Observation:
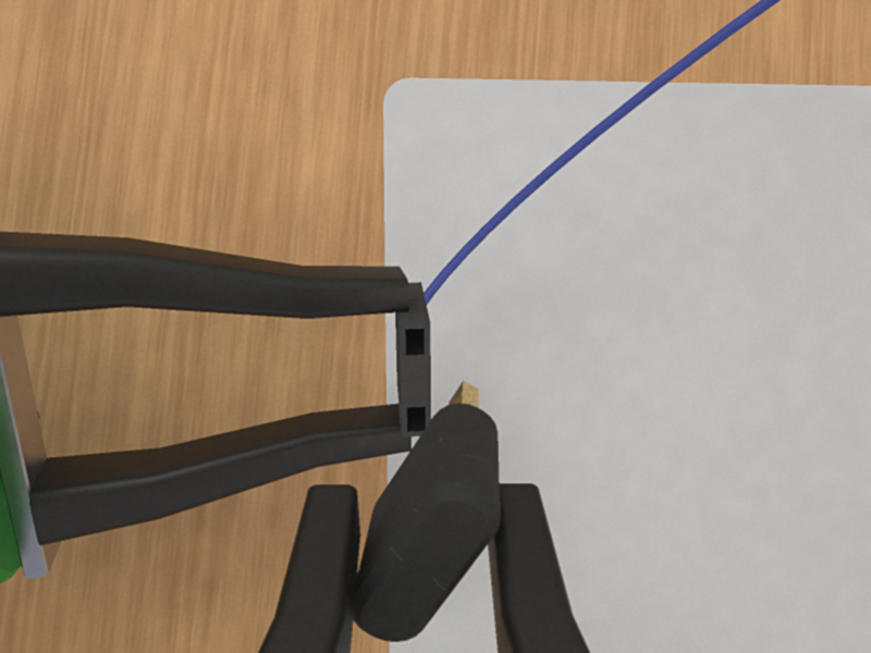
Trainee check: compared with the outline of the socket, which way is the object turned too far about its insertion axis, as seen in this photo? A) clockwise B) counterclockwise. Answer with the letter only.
A
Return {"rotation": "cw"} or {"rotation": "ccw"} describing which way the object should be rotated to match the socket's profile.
{"rotation": "ccw"}
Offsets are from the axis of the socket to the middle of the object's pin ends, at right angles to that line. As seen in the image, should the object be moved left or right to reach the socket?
Left
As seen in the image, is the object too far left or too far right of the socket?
Too far right
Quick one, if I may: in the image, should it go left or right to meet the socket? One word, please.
left
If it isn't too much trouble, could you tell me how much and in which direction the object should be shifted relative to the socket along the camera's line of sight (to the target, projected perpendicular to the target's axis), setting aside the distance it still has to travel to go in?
0.9 mm toward the camera
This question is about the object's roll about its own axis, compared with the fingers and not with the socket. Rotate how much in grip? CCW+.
+30°
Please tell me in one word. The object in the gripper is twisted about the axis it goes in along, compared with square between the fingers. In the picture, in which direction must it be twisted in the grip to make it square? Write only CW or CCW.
CCW
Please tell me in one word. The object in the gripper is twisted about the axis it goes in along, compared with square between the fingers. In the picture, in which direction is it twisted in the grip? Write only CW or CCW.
CW
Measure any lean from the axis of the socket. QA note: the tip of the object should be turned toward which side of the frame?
Left
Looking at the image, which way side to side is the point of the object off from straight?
Right
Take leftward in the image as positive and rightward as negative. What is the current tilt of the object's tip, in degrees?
-8°
